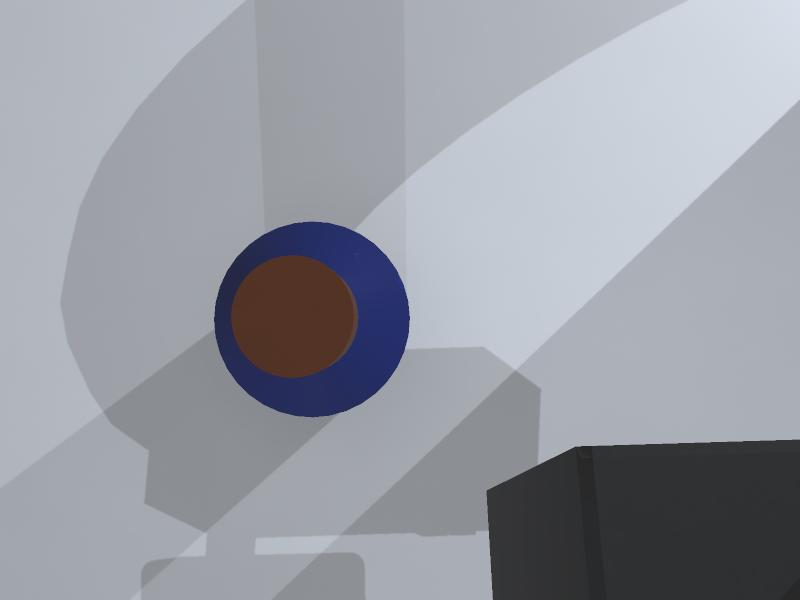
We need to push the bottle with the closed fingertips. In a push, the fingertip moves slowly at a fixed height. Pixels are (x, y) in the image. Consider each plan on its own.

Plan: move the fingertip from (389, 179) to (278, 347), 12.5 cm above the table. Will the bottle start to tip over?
Yes

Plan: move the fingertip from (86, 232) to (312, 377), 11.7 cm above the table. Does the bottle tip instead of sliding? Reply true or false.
true

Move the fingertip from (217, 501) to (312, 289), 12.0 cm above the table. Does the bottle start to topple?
Yes

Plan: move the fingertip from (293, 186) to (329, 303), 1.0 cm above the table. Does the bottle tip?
No.

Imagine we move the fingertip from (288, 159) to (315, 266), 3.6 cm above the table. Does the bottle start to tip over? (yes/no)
no
